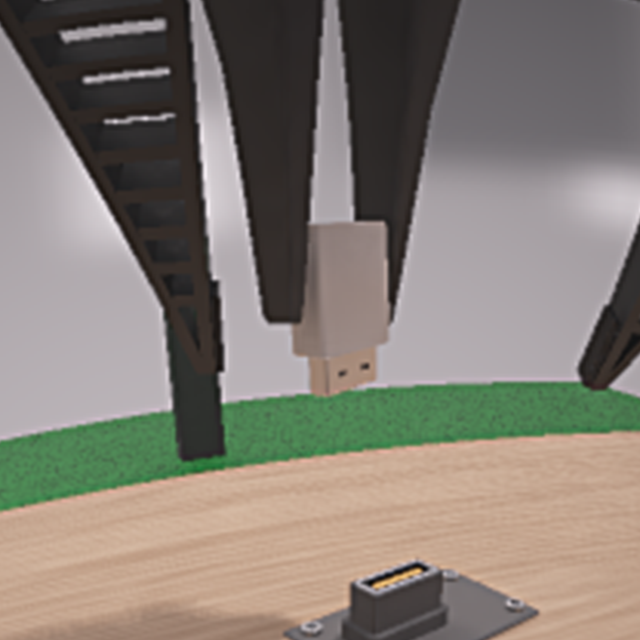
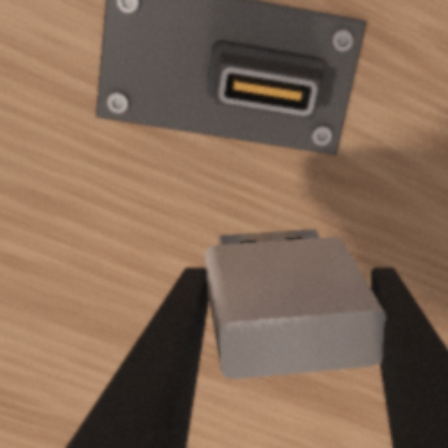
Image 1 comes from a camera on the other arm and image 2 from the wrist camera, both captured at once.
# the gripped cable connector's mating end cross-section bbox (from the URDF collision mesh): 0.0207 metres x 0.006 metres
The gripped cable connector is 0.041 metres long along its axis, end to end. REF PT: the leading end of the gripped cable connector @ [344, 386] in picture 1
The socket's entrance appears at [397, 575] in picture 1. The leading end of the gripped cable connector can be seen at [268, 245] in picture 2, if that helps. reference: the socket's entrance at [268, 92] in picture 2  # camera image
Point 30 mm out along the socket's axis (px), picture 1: [400, 461]
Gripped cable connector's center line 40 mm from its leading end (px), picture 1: [336, 228]
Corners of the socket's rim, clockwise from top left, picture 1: [358, 582], [417, 561], [434, 569], [376, 591]
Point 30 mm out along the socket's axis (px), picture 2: [276, 131]
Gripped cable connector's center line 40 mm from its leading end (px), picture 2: [302, 340]
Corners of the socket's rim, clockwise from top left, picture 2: [227, 71], [312, 86], [307, 111], [223, 97]
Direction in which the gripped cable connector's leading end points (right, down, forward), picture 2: [-0.16, -0.43, 0.89]
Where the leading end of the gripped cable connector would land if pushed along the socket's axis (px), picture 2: [256, 166]
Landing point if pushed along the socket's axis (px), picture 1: [346, 553]

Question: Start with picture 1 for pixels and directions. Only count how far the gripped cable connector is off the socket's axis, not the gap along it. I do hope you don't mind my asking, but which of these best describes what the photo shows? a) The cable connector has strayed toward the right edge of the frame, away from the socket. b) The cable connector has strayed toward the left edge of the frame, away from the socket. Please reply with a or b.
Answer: b

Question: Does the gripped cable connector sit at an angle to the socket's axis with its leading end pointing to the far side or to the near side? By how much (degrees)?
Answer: Far side, 5 deg

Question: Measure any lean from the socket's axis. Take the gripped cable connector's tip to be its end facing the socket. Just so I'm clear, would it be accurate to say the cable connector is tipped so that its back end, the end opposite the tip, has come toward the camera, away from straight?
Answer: Yes

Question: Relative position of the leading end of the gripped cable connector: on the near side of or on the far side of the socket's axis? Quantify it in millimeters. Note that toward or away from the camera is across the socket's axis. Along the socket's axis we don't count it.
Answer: Far side, 13.6 mm

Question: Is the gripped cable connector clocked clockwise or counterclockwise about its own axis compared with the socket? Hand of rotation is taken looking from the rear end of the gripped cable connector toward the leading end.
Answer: Counterclockwise

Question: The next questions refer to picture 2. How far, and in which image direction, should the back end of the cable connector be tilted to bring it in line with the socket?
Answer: 5° to the left

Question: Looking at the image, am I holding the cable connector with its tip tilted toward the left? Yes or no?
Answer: Yes

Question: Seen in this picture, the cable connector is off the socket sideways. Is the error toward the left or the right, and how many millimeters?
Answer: Toward the left, 6.0 mm

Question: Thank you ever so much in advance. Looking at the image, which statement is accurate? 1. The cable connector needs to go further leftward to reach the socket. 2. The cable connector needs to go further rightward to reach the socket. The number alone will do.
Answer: 2
